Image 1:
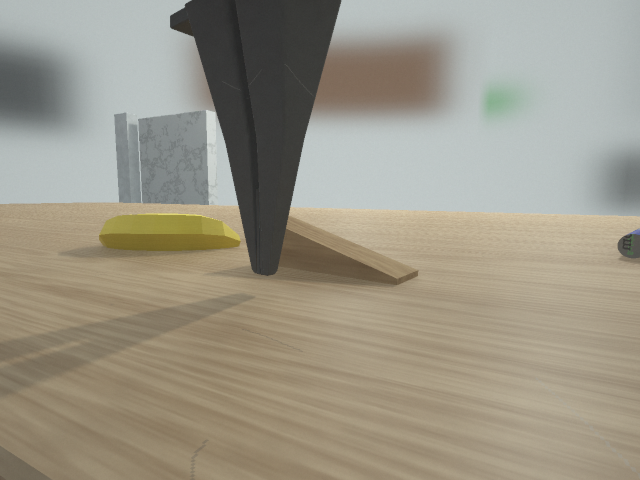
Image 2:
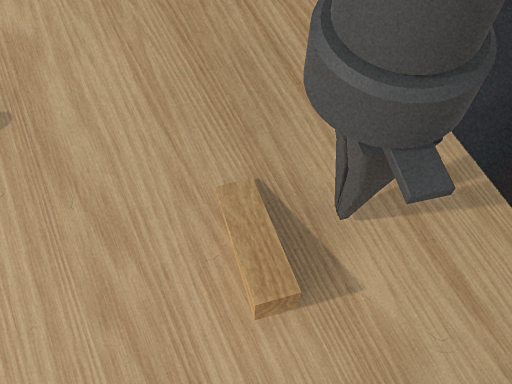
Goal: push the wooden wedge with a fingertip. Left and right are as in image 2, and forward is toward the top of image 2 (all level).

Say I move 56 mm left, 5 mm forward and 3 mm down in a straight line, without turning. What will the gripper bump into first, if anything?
The wooden wedge
